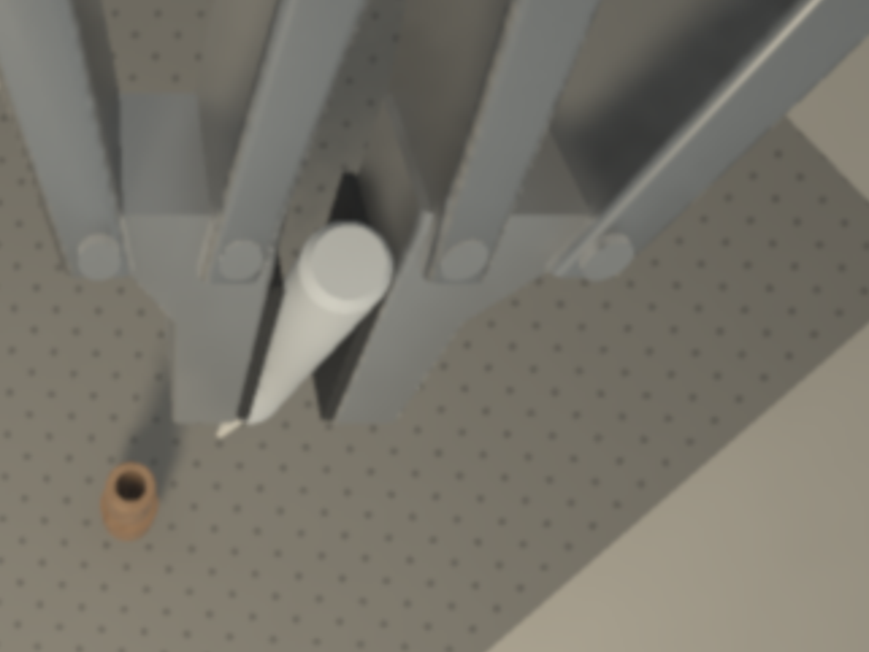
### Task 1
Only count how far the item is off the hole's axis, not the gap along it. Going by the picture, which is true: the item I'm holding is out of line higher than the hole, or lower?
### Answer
higher
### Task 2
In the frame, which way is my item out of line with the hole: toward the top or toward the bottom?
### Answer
top
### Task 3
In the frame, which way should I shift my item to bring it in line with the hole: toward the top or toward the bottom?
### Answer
bottom
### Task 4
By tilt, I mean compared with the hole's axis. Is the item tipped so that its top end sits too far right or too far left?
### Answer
right
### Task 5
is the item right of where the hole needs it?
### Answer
yes
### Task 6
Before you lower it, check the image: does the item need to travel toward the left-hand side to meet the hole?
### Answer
Yes
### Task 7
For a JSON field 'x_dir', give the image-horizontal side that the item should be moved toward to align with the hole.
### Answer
left
